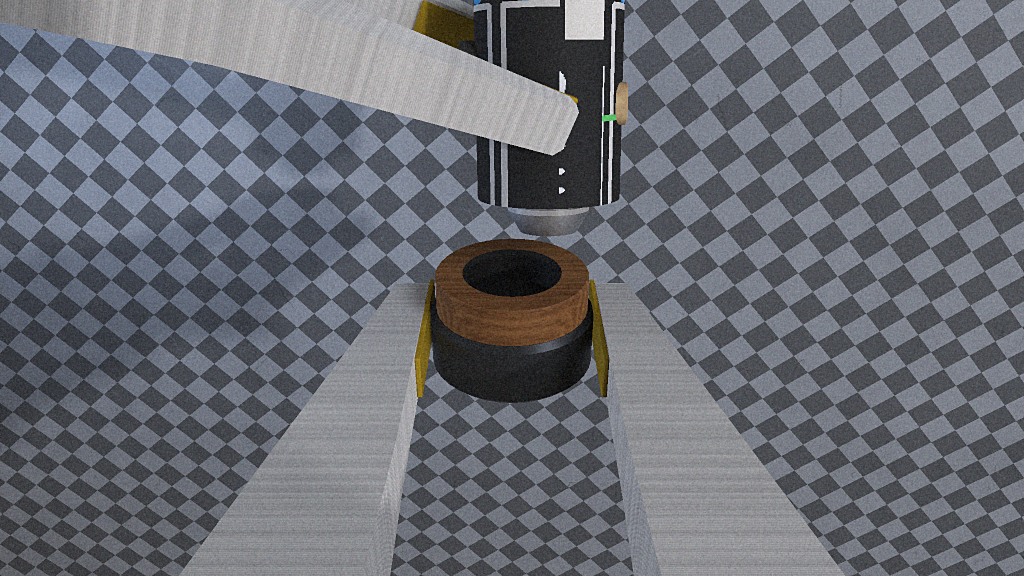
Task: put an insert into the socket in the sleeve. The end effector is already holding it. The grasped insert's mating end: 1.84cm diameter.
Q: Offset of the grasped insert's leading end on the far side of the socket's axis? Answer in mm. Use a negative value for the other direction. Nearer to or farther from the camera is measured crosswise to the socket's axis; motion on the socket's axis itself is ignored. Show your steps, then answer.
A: Tip at (548, 230), socket at (512, 271)
Gap along the axis ≈ 8.7 mm
Pushed straight in, it lands at (547, 263)
Its miss has a component of 8.4 px further from the camera
Scale that way ≈ 2.03 px/mm
Offset = 8.4 / 2.03 = 4.1 mm
=> 4.1
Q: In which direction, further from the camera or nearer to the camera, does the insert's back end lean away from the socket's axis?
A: further
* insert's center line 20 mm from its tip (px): (548, 142)
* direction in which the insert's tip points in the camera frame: [0.01, 0.96, 0.27]
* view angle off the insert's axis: 78°
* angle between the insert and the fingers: 69°
